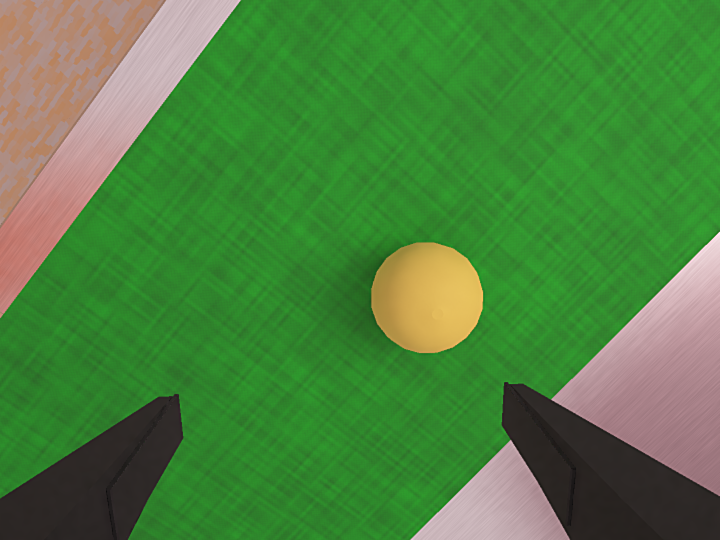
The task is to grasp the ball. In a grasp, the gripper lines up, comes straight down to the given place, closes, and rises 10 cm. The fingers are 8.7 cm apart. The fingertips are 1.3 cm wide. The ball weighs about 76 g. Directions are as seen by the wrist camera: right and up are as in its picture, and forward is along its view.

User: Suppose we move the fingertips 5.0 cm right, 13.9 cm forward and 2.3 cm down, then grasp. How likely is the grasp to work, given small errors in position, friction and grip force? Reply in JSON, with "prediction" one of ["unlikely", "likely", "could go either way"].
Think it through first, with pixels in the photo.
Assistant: Open fingertips: [364, 379] and [515, 373]
Their height above the table: 3.9 cm
Way in: clear.
Between the pads: nothing. They close 0.9 cm to the side of it.
Answer: {"prediction": "unlikely"}

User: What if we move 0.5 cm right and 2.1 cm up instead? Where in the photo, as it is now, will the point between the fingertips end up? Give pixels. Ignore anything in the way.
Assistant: [363, 333]

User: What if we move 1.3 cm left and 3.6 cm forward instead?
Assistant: [309, 378]

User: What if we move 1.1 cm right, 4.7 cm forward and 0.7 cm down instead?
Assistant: [376, 389]

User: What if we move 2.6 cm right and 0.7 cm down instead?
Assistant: [440, 437]
